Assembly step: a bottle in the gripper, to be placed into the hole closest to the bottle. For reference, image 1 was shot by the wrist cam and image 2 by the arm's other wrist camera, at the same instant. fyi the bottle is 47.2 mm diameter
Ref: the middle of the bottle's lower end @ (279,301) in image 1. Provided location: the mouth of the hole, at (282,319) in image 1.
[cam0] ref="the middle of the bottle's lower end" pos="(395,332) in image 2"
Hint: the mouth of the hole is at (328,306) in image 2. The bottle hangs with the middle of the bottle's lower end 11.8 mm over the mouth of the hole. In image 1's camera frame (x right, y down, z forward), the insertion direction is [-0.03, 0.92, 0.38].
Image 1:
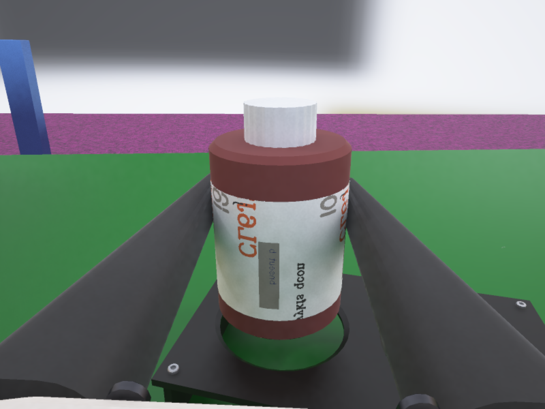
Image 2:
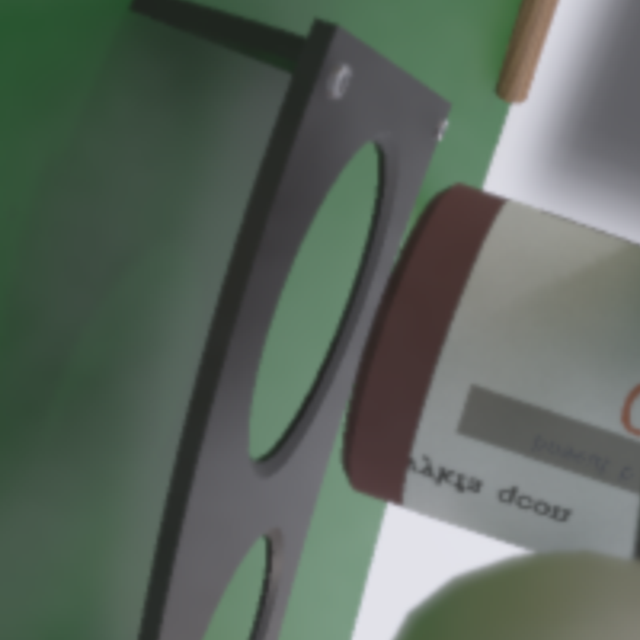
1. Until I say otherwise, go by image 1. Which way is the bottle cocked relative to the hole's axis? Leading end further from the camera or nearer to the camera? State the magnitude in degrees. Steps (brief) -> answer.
Leading end at (279,301)
50 mm back along its center line: (279,181)
If it were straight, that would be at (284,181)
The difference has a component of 0.1 px further from the camera
At about 0.96 px/mm, that's 0.1 / 0.96 = 0.1 mm
Its rear end leans asin(0.1 / 50) = 0° that way
Final answer: 0°
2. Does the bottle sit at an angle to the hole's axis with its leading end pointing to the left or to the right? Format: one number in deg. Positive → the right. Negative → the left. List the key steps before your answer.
Leading end at (279,301)
50 mm back along its center line: (279,181)
If it were straight, that would be at (284,181)
The difference has a component of 4.2 px to the left
At about 2.89 px/mm, that's 4.2 / 2.89 = 1.5 mm
Its rear end leans asin(1.5 / 50) = 2° that way, so its leading end points to the right
Final answer: 2
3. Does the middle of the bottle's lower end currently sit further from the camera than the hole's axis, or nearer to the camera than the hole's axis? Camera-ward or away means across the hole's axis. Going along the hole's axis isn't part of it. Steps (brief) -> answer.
Image 1: leading end at (279,301), hole at (282,319)
Image 2: leading end at (395,332), hole at (328,306)
Let g be the gap along the axis, d the offset away from image 1's camera, and s the offset to the right in image 1
s ≈ -1.4 mm
In image 1 it looks 6.8 mm out along the axis: 0.78 g + 0.63 d = 6.8
In image 2 it looks 10.7 mm out along the axis: 0.98 g + 0.2 d + 0.08 s = 10.7
Solving: g = 11.8 mm, d = -3.8 mm
Final answer: Nearer
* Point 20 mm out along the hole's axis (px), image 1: (283,278)
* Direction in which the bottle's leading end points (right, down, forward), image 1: [0.00, 0.92, 0.38]
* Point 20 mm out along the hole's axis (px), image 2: (450,352)
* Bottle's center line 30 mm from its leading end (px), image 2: (590,399)
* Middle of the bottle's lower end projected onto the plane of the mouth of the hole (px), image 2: (322,305)
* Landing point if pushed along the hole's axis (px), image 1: (278,325)
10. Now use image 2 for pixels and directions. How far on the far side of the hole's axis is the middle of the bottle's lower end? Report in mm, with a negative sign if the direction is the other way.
-4.1
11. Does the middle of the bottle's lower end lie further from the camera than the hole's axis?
No
